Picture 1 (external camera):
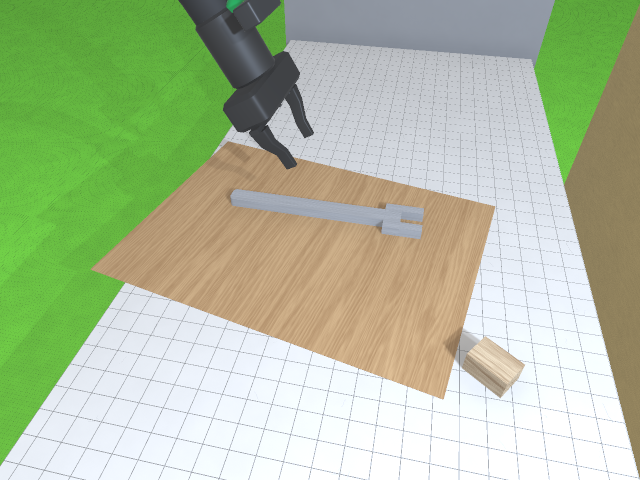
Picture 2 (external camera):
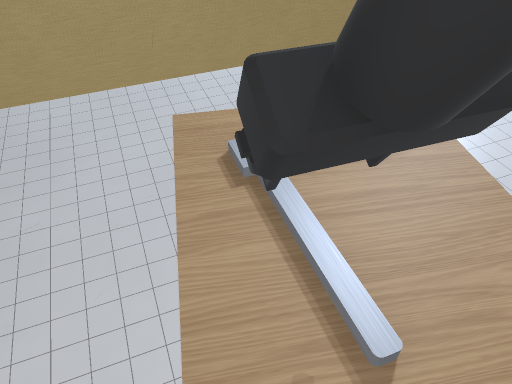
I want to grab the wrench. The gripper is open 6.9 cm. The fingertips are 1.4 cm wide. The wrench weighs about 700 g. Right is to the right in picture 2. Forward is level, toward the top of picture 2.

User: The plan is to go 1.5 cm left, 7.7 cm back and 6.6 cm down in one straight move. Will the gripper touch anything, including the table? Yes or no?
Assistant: No
